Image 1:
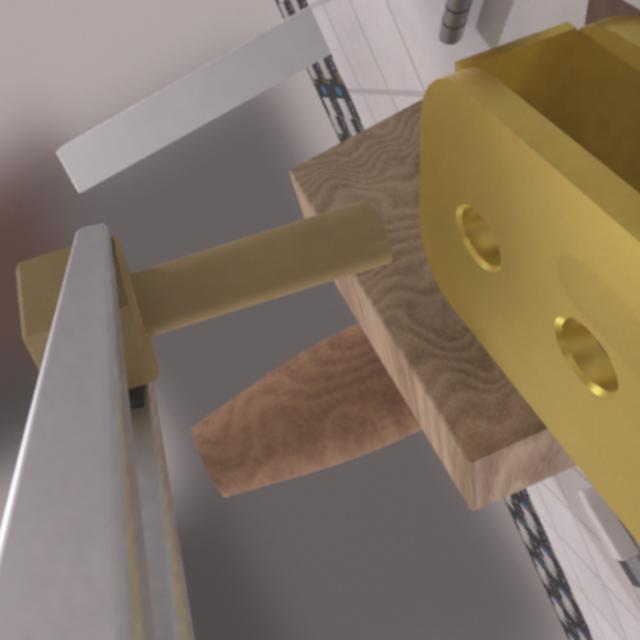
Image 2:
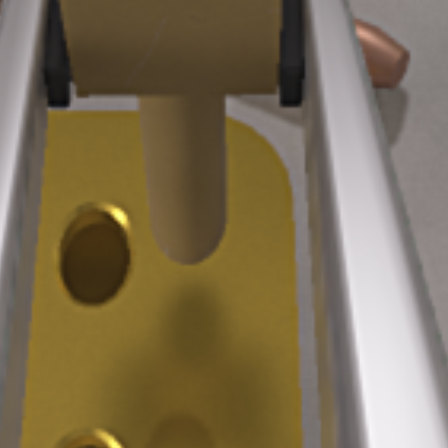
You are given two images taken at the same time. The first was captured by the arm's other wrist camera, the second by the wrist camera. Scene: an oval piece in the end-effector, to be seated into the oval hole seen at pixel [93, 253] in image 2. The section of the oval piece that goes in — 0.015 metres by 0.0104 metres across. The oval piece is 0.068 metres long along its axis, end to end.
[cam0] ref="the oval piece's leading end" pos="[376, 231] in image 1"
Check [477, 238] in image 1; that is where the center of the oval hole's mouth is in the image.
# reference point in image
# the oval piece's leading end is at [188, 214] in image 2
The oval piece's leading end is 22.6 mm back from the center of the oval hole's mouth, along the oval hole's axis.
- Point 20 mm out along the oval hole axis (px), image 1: [383, 271]
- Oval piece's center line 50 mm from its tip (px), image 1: [122, 310]
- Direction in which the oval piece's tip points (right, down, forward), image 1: [0.95, -0.29, -0.08]
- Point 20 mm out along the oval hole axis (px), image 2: [83, 199]
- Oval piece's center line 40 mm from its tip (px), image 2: [179, 52]
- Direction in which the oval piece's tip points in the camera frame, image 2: [0.03, 0.56, 0.82]
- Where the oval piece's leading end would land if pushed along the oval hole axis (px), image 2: [191, 275]
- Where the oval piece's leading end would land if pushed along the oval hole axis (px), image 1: [491, 190]

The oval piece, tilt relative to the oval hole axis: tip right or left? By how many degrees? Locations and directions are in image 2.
0 degrees

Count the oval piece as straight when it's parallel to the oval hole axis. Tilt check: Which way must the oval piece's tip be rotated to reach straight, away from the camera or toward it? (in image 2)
The tip must be rotated 4° away from the camera.

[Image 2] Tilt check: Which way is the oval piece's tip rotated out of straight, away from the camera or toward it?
The tip is rotated 4° toward the camera.

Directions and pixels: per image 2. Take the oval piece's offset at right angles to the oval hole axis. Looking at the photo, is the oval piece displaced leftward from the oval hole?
No

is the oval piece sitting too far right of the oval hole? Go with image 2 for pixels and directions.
yes

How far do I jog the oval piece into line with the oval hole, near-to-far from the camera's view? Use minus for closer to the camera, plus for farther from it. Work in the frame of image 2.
+5.4 mm

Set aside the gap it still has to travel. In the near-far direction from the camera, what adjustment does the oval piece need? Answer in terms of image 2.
Move it farther from the camera.

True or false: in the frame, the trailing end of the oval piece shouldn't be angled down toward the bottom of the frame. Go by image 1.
False

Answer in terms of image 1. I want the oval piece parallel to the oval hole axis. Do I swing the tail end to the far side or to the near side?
Near side

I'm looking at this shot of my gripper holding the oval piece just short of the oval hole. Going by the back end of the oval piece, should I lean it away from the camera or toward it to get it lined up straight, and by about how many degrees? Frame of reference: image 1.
Toward the camera, 3°

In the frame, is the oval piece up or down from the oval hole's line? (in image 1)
It's up from the line in the frame.

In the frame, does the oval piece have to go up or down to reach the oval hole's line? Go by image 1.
It has to go down in the frame.
